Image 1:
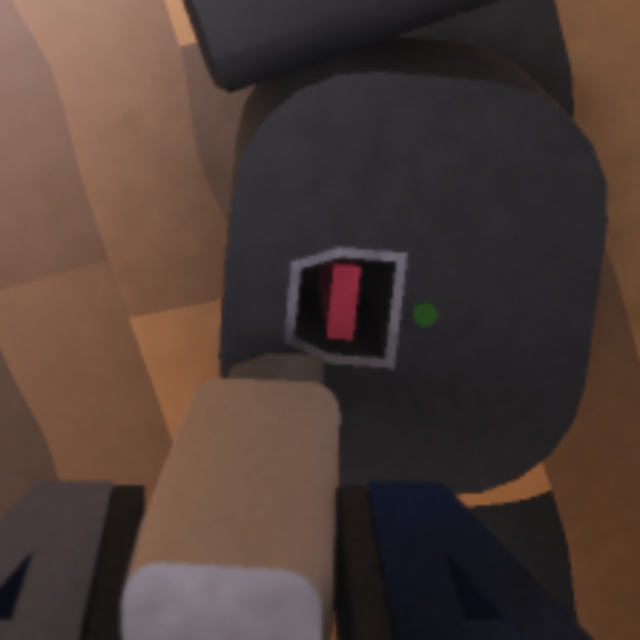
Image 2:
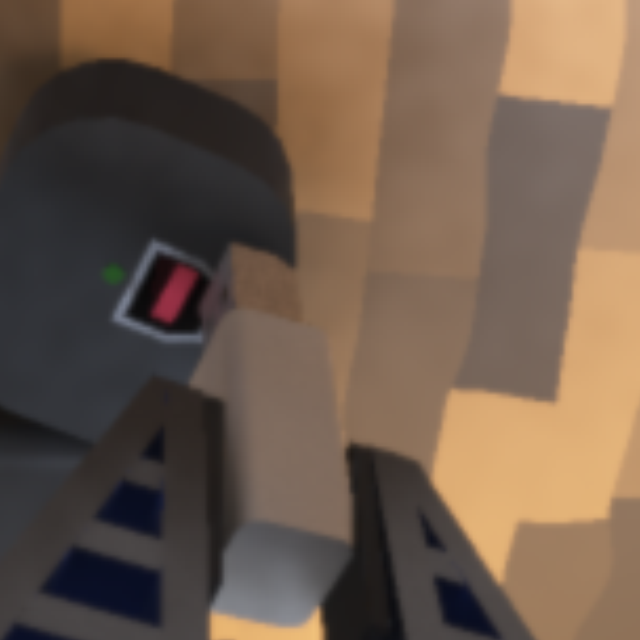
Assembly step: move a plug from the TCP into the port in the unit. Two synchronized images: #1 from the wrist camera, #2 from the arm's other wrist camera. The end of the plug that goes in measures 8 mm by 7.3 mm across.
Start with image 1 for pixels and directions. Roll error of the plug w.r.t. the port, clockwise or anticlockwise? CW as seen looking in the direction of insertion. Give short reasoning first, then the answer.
Across its tip, its midline runs from (231, 400) to (322, 405)
Matched to the port, that would run from (231, 397) to (322, 408)
So it's rolled about 5° anticlockwise
So: anticlockwise
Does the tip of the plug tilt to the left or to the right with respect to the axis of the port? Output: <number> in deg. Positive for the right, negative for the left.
+5
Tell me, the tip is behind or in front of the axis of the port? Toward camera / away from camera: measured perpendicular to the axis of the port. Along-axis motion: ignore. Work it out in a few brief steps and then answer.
Image 1: tip at (276, 403), port at (344, 306)
Image 2: tip at (250, 282), port at (174, 297)
Let g be the gap along the axis, d the offset away from image 1's camera, and s the offset to the right in image 1
s ≈ -6.3 mm
In image 1 it looks 6.4 mm out along the axis: 0.41 g + 0.91 d + 0.07 s = 6.4
In image 2 it looks -1.9 mm out along the axis: 0.49 g - 0.86 d - 0.16 s = -1.9
Solving: g = 4.1 mm, d = 5.7 mm
So: behind
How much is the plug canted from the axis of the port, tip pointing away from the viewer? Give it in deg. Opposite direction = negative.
+8
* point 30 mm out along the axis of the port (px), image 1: (384, 521)
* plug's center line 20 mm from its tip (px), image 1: (253, 516)
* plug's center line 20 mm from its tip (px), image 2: (262, 422)
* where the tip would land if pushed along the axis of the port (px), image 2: (250, 263)
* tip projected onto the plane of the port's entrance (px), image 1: (275, 379)
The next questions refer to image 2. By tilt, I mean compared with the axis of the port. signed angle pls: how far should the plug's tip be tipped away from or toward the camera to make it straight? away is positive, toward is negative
+9°
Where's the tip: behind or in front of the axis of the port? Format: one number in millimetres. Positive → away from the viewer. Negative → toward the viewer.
-4.1
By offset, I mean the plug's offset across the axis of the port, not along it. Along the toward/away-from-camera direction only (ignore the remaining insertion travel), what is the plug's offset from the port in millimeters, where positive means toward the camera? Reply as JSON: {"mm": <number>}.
{"mm": 4.1}
